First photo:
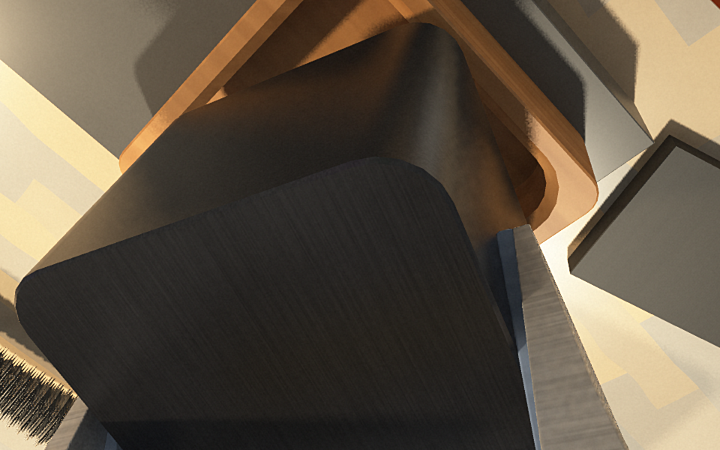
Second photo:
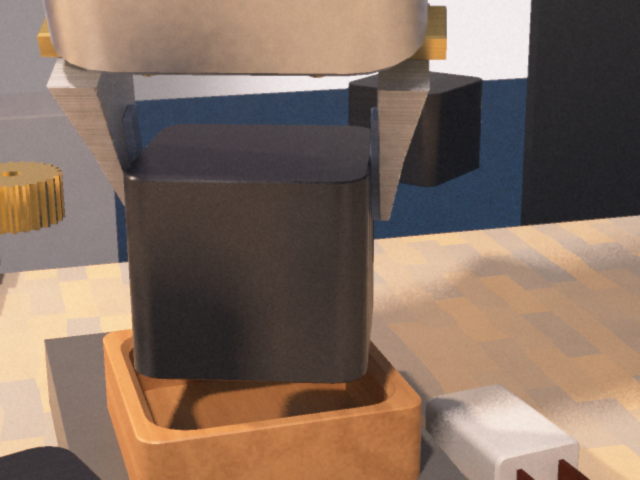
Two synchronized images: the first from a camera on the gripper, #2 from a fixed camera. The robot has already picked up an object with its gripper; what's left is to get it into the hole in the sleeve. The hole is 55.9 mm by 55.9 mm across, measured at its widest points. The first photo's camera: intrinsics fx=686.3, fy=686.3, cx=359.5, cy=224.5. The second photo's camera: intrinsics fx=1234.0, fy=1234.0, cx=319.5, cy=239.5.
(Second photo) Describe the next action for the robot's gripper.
Turn the object 21.1° counterclockwise, as seen from its rear end. Move the object 2 mm left and 2 mm away from the camera. Then slide it straight in.

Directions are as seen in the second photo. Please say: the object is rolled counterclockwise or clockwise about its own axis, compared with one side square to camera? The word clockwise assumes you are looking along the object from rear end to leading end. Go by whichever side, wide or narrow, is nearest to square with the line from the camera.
clockwise
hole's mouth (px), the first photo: (347, 182)
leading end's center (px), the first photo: (355, 209)
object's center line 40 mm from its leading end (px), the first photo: (307, 368)
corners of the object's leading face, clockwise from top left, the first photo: (150, 126), (446, 5), (551, 288), (291, 354)
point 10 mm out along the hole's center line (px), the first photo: (338, 209)
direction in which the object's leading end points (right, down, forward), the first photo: [0.15, -0.52, 0.84]
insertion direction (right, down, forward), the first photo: [0.15, -0.52, 0.84]
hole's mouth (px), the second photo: (252, 365)
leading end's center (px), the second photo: (260, 336)
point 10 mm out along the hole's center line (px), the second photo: (251, 328)
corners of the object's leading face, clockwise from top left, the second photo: (173, 294), (374, 299), (365, 385), (128, 379)
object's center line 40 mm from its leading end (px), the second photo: (257, 177)
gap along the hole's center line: 9 mm
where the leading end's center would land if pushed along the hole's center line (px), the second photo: (261, 368)
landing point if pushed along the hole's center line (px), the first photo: (362, 185)
